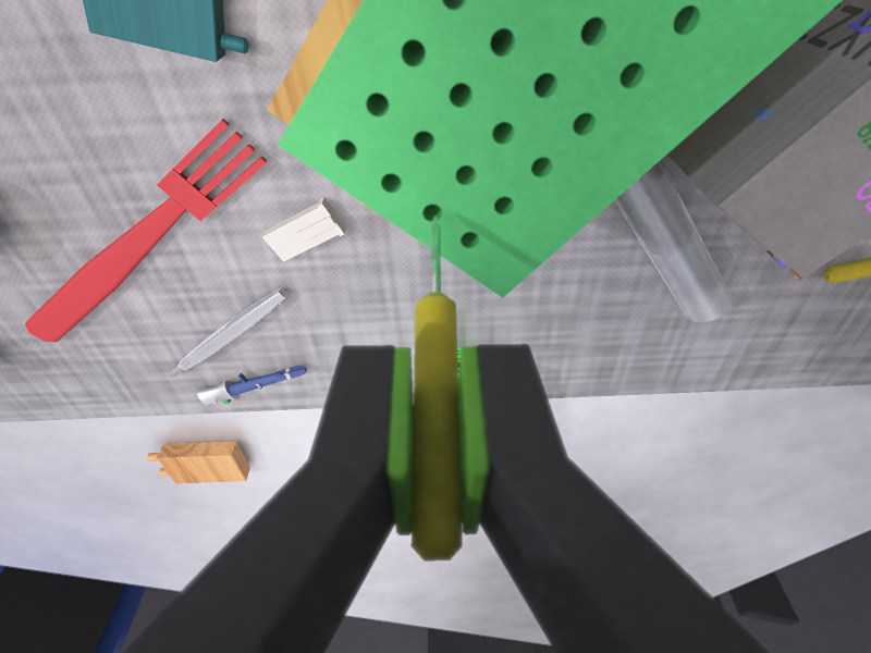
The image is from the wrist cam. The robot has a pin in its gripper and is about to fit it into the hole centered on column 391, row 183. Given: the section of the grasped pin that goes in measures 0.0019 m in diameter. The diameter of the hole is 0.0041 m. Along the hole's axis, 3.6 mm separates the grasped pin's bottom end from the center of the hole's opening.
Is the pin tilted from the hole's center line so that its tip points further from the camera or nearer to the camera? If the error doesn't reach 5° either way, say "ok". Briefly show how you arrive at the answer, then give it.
If it were straight, the pin would be seen about 29° from end-on
It's seen about 51° from end-on
Its tail end leans 51 - 29 = 22° further from the camera, so its tip points nearer to the camera
Answer: Nearer

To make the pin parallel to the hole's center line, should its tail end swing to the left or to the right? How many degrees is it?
1° left

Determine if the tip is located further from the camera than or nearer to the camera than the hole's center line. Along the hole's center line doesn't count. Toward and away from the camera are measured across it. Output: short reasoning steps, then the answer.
Tip at (435, 216), hole at (391, 183)
Gap along the axis ≈ 3.6 mm
Pushed straight in, it lands at (435, 207)
Its miss has a component of 22.3 px further from the camera
Scale that way ≈ 4.56 px/mm
Offset = 22.3 / 4.56 = 4.9 mm
Answer: Further

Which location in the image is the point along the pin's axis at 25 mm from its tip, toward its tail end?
(435, 328)

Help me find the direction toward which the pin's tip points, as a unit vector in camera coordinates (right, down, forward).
[0.00, -0.90, 0.44]

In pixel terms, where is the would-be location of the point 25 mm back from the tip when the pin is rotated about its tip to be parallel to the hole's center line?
(438, 292)
